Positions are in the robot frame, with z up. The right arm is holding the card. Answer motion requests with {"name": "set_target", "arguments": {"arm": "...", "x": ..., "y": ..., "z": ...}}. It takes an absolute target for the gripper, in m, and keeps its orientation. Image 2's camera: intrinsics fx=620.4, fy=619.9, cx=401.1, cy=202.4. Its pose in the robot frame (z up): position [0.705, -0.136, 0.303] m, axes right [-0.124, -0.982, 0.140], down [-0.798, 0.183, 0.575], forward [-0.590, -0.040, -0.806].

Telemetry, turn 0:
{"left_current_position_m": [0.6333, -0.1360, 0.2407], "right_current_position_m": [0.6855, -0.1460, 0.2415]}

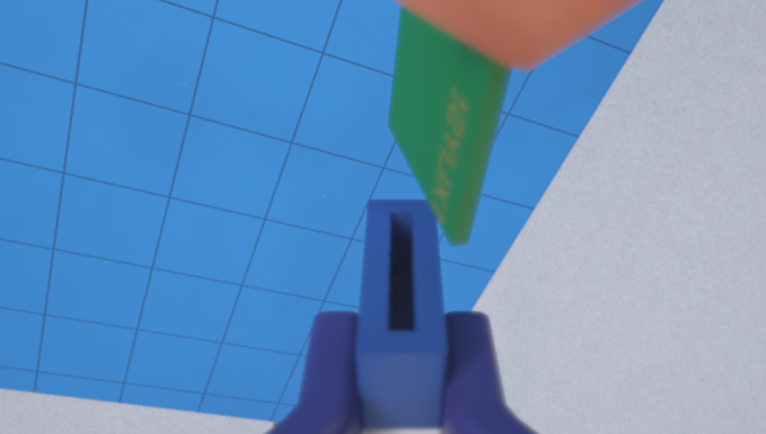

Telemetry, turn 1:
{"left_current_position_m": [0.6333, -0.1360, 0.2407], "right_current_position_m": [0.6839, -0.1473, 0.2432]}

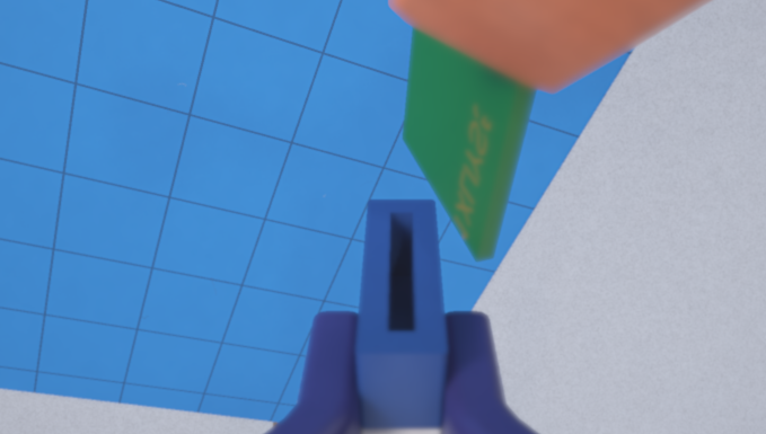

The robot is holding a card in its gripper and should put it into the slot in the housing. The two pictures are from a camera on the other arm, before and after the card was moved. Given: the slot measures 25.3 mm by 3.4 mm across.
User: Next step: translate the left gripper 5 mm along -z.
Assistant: {"name": "set_target", "arguments": {"arm": "left", "x": 0.6333, "y": -0.1360, "z": 0.2357}}

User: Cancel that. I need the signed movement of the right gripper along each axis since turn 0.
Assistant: [-0.0016, -0.0013, 0.0017]
